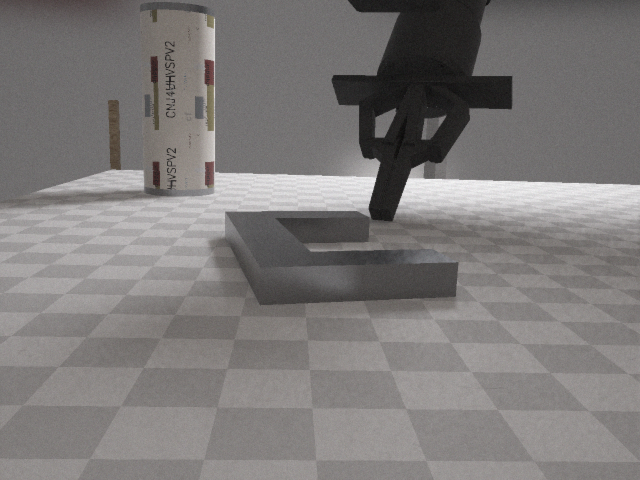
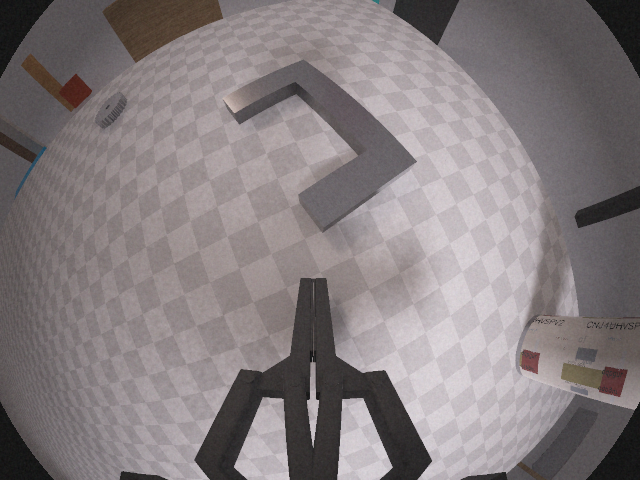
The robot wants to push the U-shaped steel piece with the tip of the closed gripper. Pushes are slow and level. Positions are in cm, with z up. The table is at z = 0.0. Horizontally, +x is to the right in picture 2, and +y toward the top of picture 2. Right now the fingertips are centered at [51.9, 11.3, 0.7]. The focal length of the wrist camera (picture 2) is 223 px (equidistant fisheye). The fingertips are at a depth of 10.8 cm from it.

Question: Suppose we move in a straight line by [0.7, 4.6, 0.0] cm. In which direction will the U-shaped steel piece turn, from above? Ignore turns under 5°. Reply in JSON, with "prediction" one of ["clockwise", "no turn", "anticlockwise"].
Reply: {"prediction": "no turn"}
